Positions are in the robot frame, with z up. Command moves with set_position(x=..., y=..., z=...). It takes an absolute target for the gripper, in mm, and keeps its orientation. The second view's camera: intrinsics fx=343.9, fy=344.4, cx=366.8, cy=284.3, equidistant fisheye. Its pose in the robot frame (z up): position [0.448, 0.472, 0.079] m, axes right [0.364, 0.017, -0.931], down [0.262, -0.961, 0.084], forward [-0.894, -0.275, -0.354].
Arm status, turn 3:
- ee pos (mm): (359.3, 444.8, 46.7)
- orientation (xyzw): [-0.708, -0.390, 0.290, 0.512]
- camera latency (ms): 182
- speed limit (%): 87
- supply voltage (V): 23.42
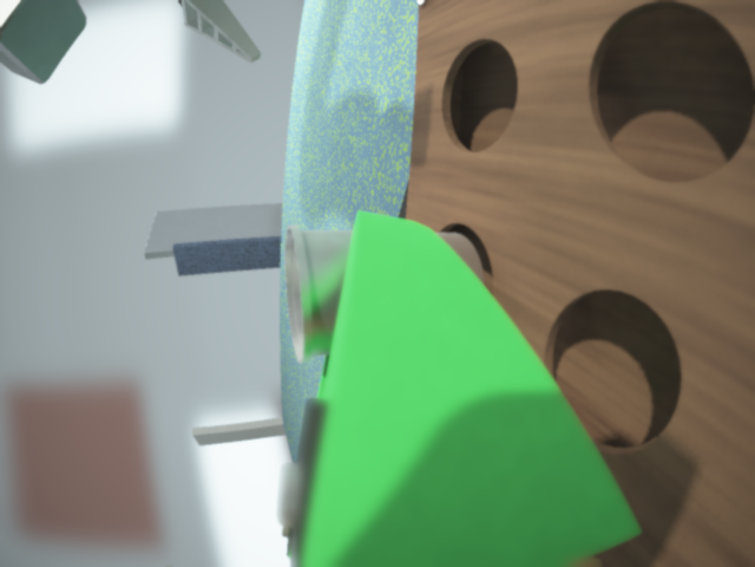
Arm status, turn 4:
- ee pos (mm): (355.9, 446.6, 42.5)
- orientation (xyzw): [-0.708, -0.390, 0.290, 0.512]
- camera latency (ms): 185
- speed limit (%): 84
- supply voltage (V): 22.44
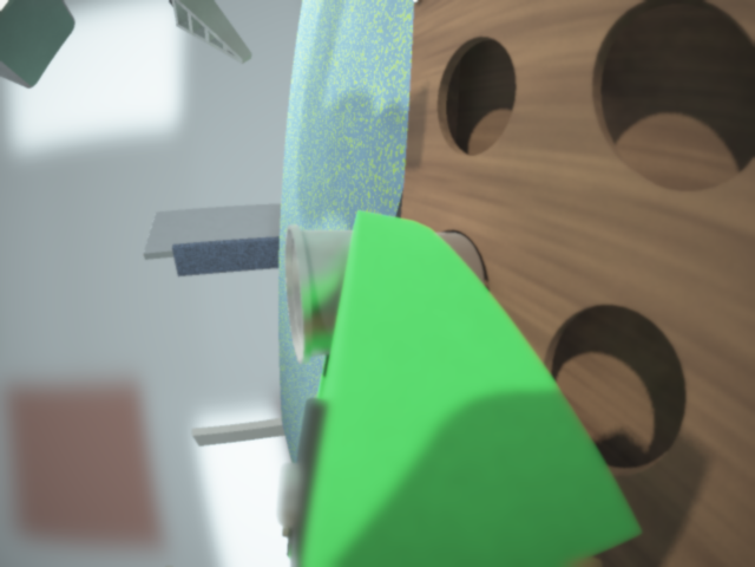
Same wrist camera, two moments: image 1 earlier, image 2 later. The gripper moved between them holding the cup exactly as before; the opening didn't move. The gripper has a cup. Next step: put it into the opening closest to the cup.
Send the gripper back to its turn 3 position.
set_position(x=359.3, y=444.8, z=46.7)
